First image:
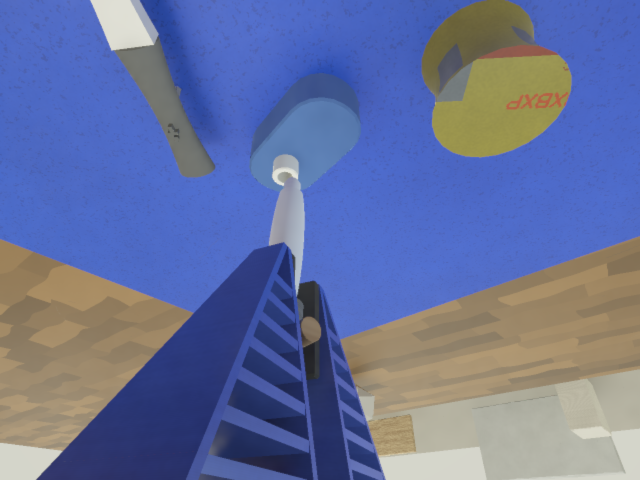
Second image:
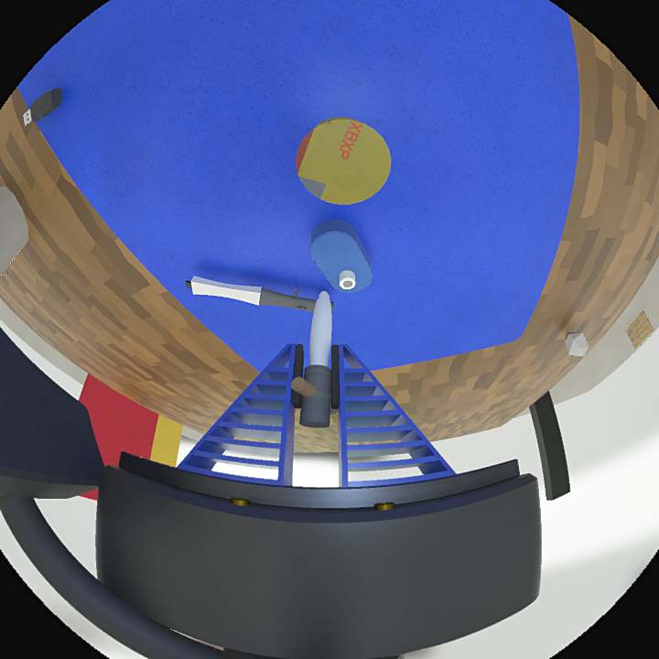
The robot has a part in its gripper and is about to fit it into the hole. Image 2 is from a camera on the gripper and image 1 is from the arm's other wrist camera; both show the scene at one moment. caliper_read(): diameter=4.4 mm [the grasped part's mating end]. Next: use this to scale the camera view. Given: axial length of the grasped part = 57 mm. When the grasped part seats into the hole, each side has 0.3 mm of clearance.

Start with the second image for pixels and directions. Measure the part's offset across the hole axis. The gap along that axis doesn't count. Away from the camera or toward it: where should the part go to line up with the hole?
Away from it
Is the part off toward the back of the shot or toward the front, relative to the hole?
Toward the front
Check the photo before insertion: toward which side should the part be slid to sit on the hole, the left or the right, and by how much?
The right, 11.3 mm
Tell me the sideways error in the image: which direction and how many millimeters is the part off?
Left, 11.3 mm
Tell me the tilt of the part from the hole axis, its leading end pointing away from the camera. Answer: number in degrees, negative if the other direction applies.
-1
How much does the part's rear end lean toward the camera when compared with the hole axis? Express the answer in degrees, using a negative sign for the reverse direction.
-1
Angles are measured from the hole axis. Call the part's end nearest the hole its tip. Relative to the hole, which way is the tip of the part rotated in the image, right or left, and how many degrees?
Right, 2 degrees
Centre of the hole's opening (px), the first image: (285, 177)
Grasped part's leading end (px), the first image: (292, 181)
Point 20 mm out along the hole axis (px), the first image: (282, 227)
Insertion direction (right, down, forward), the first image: [0.00, -0.81, 0.59]
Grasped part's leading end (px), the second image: (324, 293)
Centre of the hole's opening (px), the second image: (347, 284)
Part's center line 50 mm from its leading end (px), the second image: (315, 404)
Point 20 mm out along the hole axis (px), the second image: (349, 314)
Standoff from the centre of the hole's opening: 15.4 mm
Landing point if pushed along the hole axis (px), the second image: (324, 271)
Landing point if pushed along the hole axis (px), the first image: (294, 142)
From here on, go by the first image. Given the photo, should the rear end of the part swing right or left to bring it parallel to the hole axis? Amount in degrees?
Right, 2°
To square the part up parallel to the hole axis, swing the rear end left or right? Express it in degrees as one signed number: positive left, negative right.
-2
